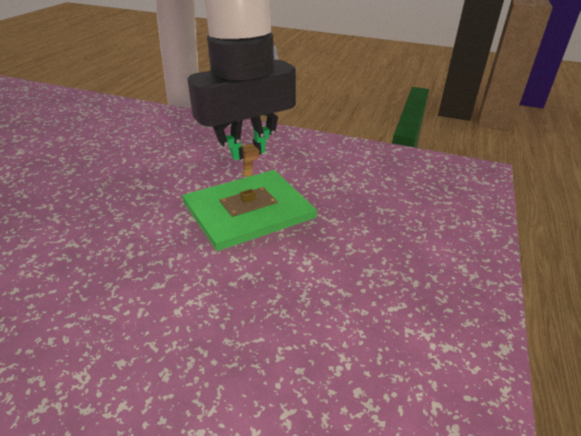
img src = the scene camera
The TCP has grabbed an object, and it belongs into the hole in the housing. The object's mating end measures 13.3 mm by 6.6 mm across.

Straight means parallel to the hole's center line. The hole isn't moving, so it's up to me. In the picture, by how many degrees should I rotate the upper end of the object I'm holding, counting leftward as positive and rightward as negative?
5°

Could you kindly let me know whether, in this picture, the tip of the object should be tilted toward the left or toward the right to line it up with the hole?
The tip should be tilted toward the right.

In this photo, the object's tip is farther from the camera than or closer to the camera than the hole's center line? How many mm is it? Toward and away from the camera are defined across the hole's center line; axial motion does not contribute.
Unclear from this view: probably between 7 mm closer and 3 mm farther. I'd look again from closer, or from another side.

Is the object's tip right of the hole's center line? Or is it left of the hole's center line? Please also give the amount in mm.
1 mm right

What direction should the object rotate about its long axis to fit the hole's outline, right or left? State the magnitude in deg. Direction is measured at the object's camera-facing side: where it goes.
Hard to tell from this view: probably between 11° left and 32° right. A closer look or another angle would help.
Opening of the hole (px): [247, 192]
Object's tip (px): [247, 174]
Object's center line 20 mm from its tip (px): [248, 161]
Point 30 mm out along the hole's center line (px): [247, 172]
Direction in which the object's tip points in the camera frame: [-0.11, 0.78, 0.62]
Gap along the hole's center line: 29 mm
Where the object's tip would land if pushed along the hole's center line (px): [248, 193]
